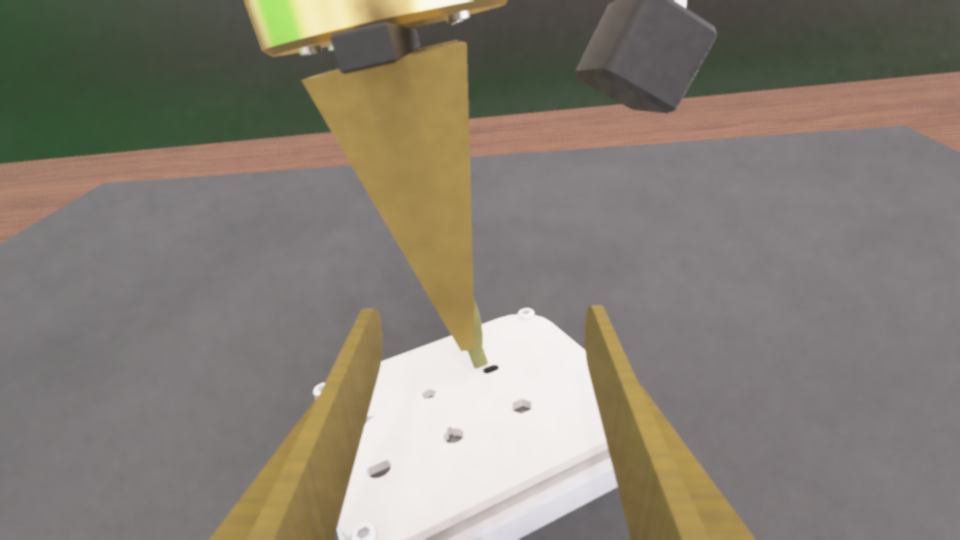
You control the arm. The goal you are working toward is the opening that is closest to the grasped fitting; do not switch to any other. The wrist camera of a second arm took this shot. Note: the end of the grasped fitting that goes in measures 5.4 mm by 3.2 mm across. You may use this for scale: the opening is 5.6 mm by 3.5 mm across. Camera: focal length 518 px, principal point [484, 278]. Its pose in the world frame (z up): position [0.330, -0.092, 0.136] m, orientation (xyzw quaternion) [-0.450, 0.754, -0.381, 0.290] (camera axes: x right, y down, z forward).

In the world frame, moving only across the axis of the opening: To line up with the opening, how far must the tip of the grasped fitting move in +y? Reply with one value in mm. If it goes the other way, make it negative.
-3.1

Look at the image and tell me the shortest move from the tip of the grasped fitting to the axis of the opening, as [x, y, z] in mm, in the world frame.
[-0.1, -3.1, 0.0]

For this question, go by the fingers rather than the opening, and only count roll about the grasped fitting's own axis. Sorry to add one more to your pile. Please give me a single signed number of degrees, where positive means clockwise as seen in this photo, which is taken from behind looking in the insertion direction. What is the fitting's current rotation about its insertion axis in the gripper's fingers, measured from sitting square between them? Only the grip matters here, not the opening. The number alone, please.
-10

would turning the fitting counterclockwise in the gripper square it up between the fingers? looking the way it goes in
no

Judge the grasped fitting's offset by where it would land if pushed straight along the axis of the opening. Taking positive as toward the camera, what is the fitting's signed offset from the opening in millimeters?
+0.9 mm

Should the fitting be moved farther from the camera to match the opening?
Yes

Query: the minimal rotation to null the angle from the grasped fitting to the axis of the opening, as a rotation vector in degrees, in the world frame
[6, -12, -1]

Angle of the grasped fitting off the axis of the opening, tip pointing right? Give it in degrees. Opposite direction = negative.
9

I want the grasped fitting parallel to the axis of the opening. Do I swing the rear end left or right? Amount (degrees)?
right, 9°

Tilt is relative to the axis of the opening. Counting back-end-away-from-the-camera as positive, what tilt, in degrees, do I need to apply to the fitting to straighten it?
-10 degrees

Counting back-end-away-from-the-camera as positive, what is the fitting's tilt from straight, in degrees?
10 degrees

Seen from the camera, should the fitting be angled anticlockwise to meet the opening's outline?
Yes

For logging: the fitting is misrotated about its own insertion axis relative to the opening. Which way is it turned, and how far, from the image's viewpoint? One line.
clockwise 11 degrees

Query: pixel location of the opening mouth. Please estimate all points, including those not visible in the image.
[490, 369]

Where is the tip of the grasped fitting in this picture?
[481, 365]

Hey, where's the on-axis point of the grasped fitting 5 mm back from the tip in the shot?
[476, 352]

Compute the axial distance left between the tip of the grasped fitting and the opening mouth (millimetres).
3.0 mm

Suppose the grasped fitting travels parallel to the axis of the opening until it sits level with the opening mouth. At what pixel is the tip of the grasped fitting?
[482, 372]

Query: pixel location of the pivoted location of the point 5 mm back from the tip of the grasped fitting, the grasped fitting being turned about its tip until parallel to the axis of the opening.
[478, 353]
